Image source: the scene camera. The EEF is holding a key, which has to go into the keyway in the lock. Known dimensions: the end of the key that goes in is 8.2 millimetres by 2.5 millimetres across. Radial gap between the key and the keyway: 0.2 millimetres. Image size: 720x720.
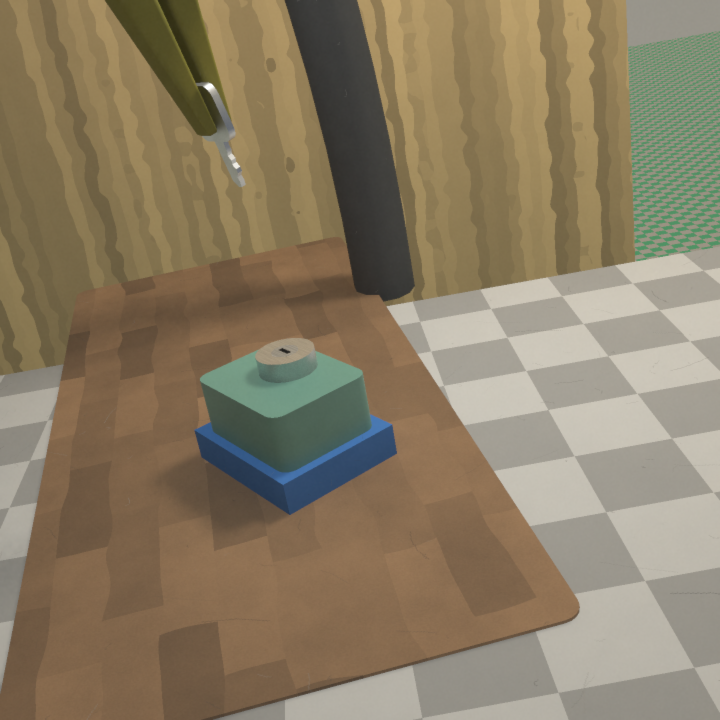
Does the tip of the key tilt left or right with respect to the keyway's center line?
Right

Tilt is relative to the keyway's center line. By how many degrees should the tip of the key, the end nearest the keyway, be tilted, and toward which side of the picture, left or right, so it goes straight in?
13° to the left

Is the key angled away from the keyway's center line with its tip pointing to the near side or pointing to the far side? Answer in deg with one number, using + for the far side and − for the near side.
3

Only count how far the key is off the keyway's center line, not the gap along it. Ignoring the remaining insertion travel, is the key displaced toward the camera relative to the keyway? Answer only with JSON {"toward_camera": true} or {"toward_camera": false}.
{"toward_camera": true}
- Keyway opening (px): (284, 351)
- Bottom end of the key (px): (242, 185)
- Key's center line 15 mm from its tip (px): (228, 157)
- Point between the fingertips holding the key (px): (215, 129)
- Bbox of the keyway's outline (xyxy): [277, 348, 291, 354]
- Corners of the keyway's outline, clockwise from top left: (277, 350), (282, 348), (291, 351), (287, 354)
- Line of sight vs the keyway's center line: 66°
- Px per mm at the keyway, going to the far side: 0.8
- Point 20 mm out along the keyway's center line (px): (277, 315)
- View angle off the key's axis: 74°
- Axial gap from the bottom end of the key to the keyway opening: 89.6 mm
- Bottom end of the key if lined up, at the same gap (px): (249, 182)
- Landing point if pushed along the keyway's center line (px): (278, 354)
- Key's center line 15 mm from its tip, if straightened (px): (235, 154)
